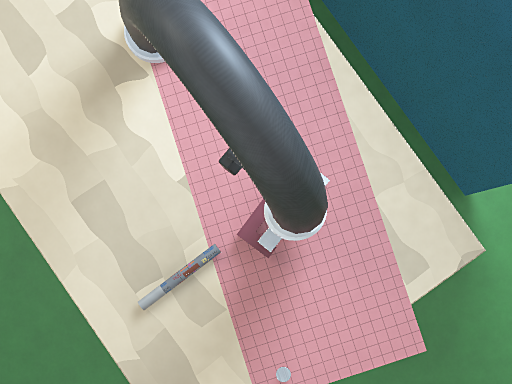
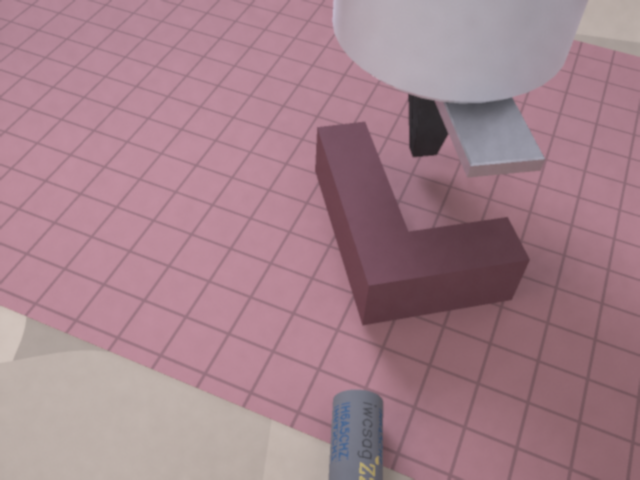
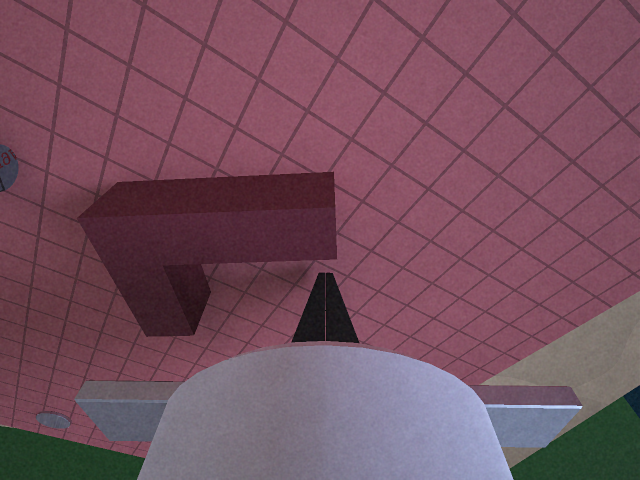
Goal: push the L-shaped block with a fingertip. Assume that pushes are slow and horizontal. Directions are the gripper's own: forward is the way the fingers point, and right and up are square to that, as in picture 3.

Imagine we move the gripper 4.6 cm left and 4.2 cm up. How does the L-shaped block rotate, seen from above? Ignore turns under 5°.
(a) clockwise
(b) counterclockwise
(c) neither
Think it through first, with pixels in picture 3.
The push goes from (325, 281) to (193, 190).
In picture 3, it goes mostly left.
The center of mass is at (202, 241). Projected to the push's height, it's at (205, 233).
The push's line passes above the center of mass.
Pushing left, above the center of mass, turns it counterclockwise.
Answer: b
